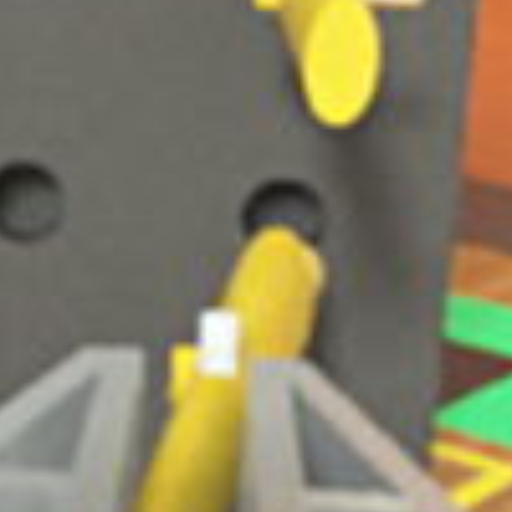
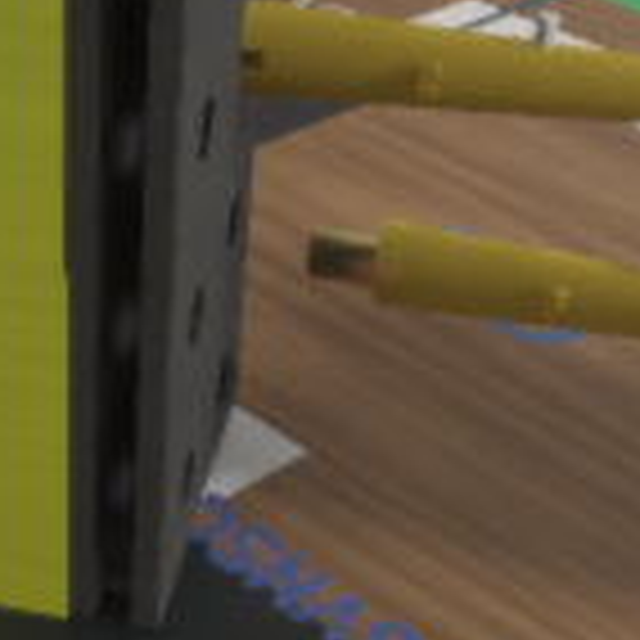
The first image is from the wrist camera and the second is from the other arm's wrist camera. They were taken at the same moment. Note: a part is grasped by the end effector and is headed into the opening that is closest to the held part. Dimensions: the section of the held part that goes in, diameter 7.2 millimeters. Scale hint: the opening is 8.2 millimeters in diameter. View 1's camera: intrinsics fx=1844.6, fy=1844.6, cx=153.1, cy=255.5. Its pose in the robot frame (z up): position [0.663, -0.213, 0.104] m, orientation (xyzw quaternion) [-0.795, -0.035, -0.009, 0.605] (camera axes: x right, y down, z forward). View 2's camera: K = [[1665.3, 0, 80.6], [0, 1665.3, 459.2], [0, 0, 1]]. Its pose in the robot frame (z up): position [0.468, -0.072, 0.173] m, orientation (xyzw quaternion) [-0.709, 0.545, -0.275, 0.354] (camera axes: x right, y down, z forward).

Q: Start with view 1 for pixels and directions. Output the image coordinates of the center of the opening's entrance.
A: (283, 219)
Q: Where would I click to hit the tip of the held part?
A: (283, 277)
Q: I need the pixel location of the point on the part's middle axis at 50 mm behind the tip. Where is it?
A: (204, 454)
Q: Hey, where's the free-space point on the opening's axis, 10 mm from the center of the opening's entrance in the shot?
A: (286, 246)
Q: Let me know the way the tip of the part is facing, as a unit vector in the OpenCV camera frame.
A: [0.17, -0.22, 0.96]
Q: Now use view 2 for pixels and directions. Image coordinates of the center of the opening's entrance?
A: (232, 223)
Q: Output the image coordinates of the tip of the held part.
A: (313, 250)
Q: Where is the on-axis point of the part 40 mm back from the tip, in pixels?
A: (612, 299)
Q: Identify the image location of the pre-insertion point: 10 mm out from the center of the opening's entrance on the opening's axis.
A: (304, 233)
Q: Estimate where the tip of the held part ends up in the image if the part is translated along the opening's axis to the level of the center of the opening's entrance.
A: (231, 240)
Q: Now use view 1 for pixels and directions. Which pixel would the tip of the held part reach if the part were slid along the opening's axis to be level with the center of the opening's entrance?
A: (280, 244)
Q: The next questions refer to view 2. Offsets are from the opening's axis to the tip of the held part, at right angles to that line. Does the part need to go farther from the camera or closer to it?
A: Closer to the camera, by 1.1 mm.
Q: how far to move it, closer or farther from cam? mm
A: closer, 1.1 mm
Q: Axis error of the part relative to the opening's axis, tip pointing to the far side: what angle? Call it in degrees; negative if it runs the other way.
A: +8
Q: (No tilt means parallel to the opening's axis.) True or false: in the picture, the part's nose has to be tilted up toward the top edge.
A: False
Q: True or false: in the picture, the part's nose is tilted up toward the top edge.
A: True
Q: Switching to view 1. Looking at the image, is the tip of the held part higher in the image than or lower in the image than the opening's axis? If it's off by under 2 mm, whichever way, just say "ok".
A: Lower
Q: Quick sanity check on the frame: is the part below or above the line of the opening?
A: Below
